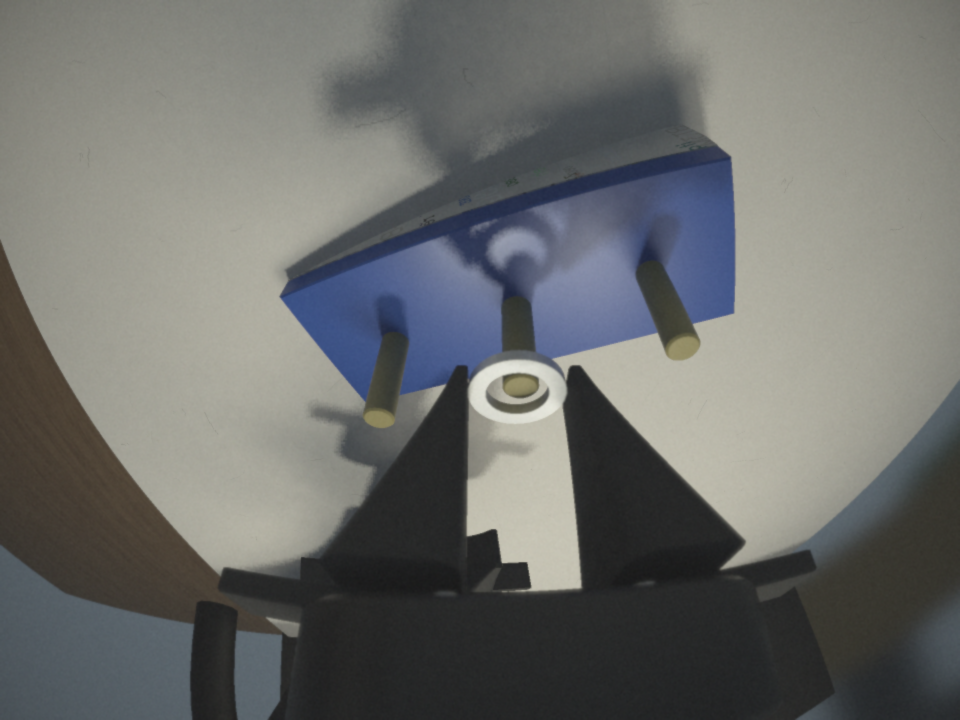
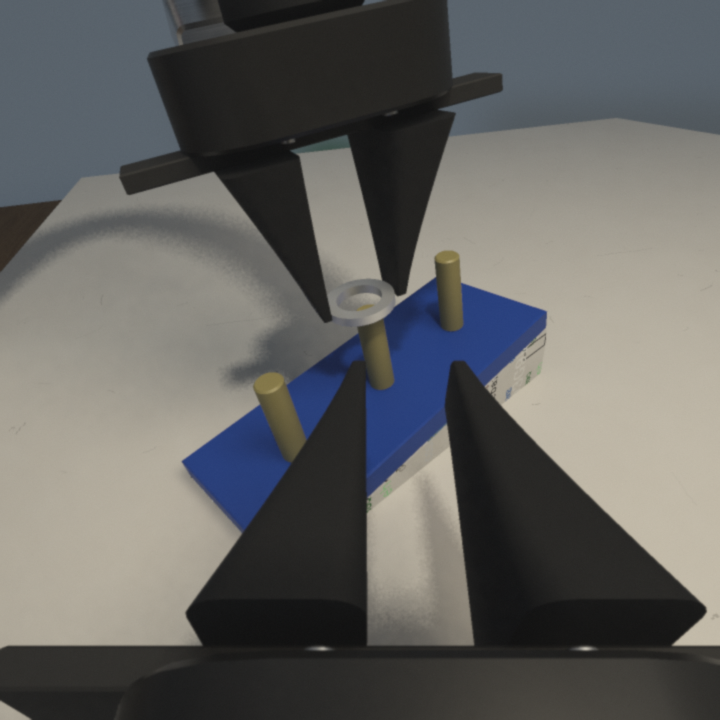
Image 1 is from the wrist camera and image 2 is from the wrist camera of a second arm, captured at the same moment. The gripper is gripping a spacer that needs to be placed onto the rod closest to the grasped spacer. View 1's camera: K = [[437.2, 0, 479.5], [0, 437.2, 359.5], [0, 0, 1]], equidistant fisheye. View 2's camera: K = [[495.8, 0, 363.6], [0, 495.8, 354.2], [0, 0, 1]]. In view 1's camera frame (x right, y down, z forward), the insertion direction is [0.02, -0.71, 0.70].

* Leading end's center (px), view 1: [517, 384]
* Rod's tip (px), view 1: [520, 388]
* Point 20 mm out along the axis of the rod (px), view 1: [523, 441]
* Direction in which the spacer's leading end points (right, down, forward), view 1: [0.02, -0.71, 0.70]
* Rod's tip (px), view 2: [367, 311]
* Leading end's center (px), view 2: [360, 305]
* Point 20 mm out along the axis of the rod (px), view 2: [359, 269]
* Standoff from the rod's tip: 1 mm
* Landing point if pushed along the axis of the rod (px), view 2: [361, 308]
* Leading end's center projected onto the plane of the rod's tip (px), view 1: [516, 380]
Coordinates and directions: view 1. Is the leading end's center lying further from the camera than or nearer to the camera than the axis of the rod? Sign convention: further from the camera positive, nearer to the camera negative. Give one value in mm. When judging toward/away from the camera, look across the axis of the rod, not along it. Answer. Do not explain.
-4
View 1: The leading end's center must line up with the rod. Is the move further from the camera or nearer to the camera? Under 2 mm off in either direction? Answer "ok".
Further
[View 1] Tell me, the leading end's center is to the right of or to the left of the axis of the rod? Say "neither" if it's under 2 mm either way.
neither
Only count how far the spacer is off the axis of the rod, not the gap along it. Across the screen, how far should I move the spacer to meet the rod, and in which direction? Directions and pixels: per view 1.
1 mm to the right
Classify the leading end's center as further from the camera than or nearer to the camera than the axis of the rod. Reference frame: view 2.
Further
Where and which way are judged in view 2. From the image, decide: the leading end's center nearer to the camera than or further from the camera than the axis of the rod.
Further
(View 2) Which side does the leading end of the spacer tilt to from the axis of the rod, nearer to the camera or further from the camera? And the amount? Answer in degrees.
0°
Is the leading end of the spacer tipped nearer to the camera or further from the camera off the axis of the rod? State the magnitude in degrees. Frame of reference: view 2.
0°
